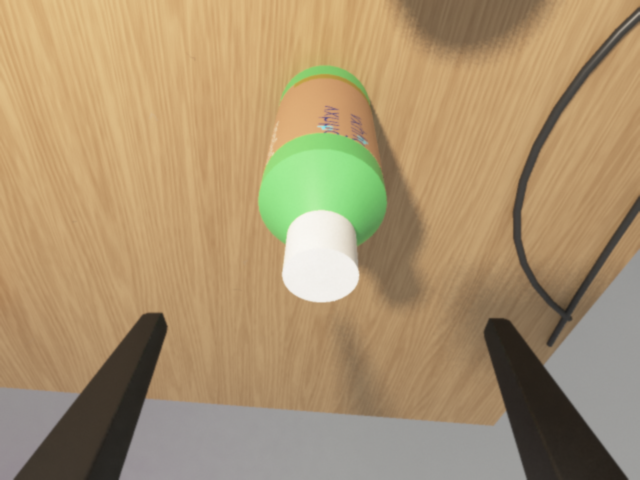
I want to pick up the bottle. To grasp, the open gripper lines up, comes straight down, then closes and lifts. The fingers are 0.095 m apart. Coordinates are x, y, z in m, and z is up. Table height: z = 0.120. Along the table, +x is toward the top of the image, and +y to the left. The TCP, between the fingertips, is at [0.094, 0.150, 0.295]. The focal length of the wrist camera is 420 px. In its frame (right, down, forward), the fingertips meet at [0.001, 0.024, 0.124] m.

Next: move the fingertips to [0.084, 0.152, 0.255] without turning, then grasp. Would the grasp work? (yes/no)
yes
